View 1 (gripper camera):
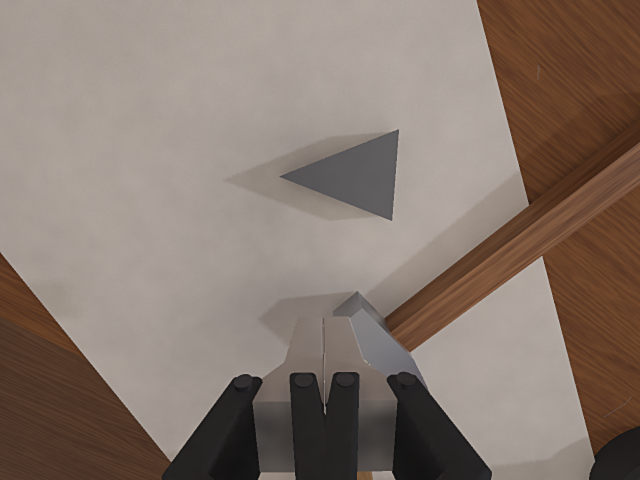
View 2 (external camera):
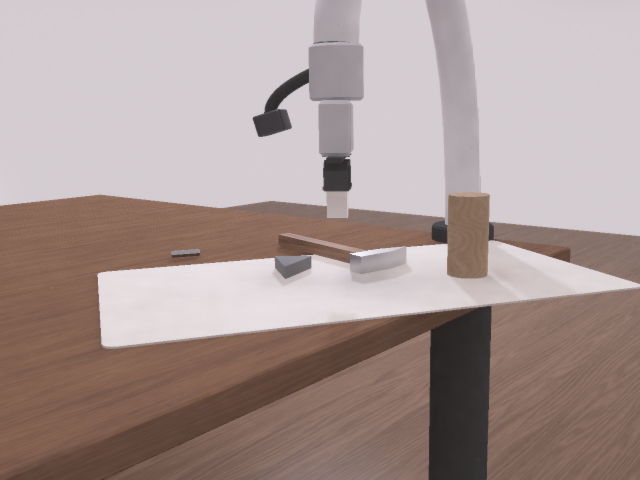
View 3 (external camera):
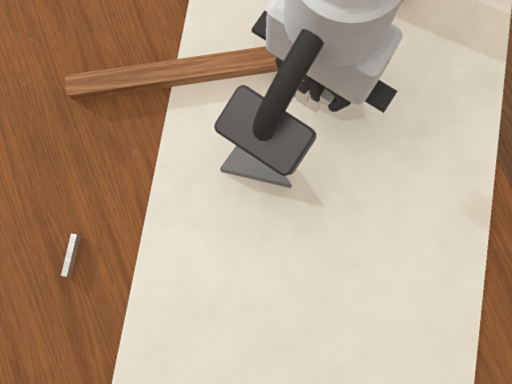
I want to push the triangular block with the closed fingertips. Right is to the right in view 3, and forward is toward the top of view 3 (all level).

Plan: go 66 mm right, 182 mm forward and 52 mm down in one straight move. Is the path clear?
No
